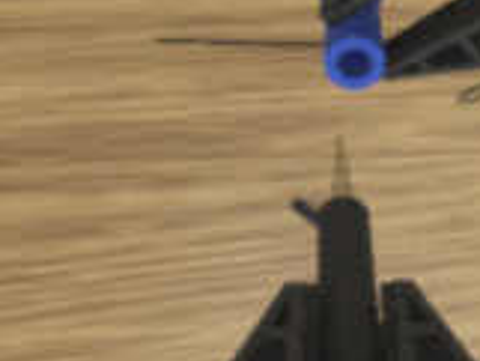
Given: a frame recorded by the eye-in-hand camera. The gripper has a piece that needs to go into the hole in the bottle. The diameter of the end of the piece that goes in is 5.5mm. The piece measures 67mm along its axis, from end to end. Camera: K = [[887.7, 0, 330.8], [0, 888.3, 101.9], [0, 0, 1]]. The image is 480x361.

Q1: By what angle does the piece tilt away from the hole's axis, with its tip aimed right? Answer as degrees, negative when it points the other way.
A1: -1.2
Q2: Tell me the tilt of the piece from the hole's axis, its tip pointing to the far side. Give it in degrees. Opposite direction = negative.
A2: 0.0
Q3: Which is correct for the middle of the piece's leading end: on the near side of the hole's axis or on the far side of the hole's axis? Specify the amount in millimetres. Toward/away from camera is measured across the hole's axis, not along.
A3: Far side, 0.1 mm
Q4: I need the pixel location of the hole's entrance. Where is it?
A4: [354, 64]
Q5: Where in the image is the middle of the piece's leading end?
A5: [339, 136]
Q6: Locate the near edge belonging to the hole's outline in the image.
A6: [354, 48]
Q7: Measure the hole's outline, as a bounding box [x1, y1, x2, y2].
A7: [337, 48, 372, 79]
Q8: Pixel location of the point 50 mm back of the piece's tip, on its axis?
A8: [348, 316]
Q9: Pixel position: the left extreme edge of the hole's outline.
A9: [336, 64]
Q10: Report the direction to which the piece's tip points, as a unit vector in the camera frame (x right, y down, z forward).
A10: [-0.02, -0.55, 0.83]
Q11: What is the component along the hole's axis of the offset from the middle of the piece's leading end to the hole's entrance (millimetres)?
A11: 28.6 mm
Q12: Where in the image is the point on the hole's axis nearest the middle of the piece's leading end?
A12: [358, 135]
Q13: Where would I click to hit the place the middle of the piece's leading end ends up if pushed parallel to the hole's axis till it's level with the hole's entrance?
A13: [337, 65]
